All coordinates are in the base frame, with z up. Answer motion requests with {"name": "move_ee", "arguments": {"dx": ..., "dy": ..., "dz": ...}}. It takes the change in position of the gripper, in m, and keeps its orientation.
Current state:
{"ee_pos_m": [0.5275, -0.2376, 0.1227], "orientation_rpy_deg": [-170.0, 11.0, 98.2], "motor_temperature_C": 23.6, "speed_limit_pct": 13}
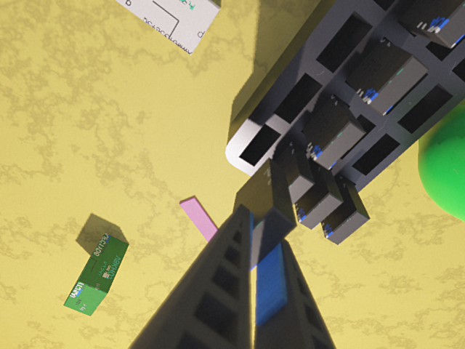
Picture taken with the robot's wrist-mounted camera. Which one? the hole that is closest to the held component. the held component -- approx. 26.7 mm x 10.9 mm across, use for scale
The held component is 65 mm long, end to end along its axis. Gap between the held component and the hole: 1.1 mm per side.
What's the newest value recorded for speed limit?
13%
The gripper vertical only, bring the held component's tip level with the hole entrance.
{"name": "move_ee", "arguments": {"dx": 0.0000, "dy": 0.0000, "dz": -0.0385}}
